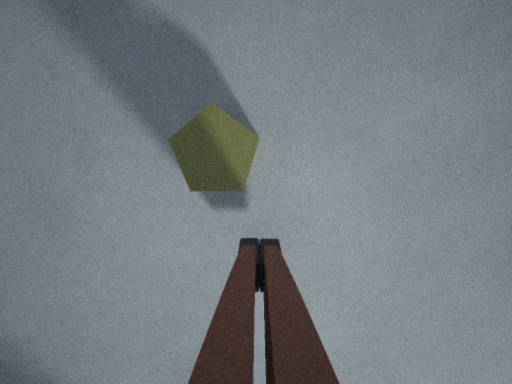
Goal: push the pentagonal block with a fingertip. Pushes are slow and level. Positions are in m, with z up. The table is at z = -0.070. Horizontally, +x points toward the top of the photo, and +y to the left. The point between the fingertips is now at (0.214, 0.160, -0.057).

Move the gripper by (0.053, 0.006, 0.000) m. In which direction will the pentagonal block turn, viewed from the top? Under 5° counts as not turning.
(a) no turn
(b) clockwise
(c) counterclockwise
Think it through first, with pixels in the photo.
The push goes from (259, 250) to (245, 140).
In the photo, it goes mostly up.
The center of mass is at (218, 151).
The push's line passes right of the center of mass.
Pushing up, right of the center of mass, turns it counterclockwise.
Answer: c
